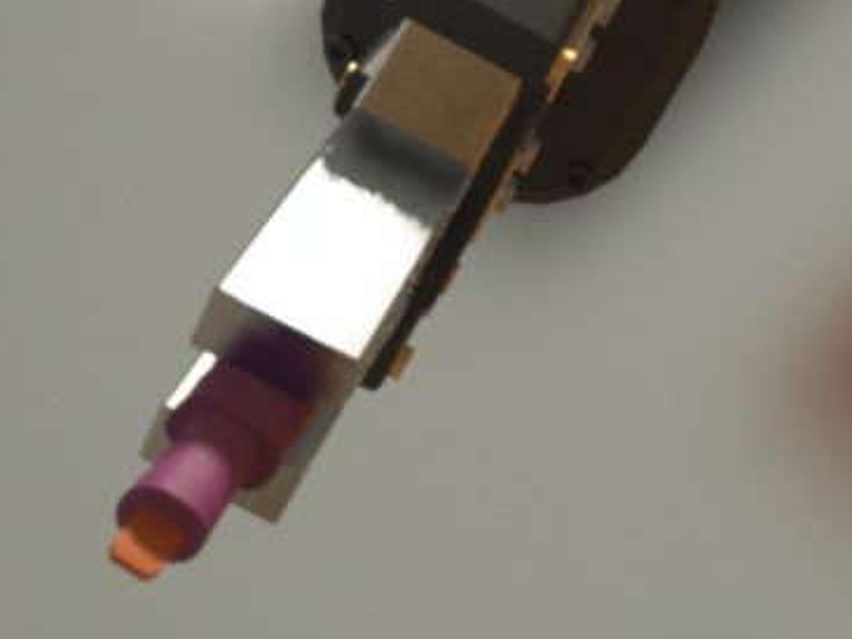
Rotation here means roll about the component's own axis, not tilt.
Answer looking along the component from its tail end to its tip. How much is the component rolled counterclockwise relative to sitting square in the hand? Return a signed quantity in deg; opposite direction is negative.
7.7
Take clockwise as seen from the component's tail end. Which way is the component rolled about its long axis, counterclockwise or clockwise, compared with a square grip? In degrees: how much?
7.7 deg counterclockwise
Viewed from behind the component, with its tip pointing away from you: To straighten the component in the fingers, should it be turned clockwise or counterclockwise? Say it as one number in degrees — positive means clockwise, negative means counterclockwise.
7.7
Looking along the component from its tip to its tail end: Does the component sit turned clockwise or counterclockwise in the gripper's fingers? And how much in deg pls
7.7 deg clockwise
